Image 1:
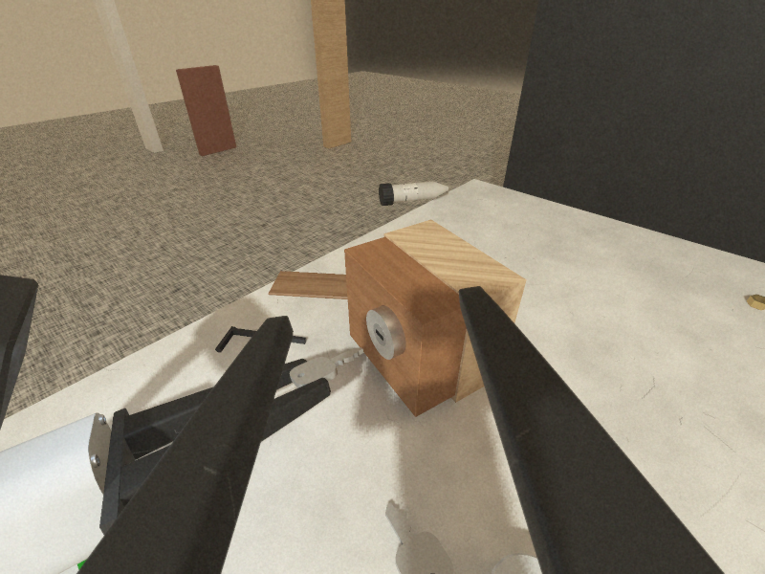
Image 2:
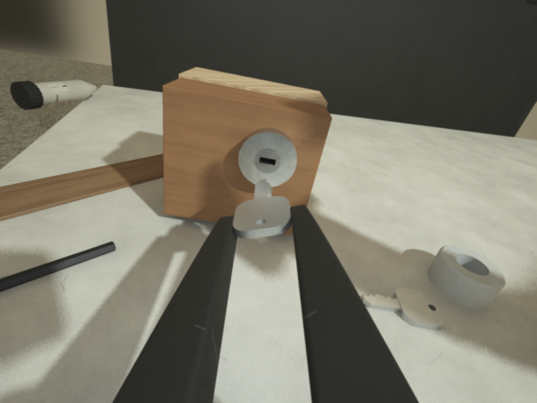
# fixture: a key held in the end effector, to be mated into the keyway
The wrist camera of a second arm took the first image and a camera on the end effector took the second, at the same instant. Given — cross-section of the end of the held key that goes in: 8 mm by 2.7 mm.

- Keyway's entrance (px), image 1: [379, 334]
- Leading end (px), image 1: [362, 350]
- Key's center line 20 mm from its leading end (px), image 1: [331, 364]
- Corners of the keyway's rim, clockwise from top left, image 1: [375, 328], [383, 337], [383, 341], [375, 332]
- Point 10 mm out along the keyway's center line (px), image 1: [364, 341]
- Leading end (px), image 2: [264, 181]
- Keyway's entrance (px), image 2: [267, 161]
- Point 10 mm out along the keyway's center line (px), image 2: [266, 168]
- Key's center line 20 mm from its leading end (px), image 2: [263, 202]
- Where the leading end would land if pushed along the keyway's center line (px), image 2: [265, 172]
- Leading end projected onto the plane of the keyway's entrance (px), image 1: [379, 342]

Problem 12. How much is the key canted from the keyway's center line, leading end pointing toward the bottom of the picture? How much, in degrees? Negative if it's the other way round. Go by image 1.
-1

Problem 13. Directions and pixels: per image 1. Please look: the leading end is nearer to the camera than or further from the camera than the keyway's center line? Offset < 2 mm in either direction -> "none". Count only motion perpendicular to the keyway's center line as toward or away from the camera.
Further

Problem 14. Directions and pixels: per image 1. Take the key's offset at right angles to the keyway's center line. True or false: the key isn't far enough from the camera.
False

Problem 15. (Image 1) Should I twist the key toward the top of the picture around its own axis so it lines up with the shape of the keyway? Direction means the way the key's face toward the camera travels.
No

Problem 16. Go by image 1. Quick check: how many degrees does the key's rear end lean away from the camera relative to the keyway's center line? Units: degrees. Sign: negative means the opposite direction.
-1

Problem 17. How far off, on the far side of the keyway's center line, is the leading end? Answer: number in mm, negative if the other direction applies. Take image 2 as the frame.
6.4
